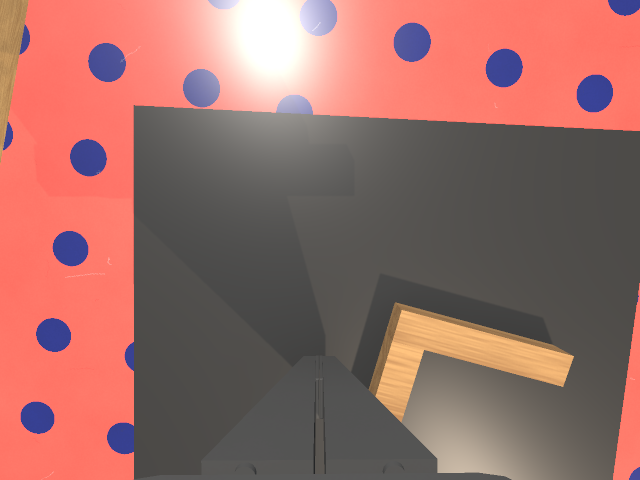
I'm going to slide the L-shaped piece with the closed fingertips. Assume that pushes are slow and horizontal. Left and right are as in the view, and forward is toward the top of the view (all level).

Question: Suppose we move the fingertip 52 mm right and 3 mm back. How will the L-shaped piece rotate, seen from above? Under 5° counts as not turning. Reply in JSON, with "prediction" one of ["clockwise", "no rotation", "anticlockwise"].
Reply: {"prediction": "anticlockwise"}
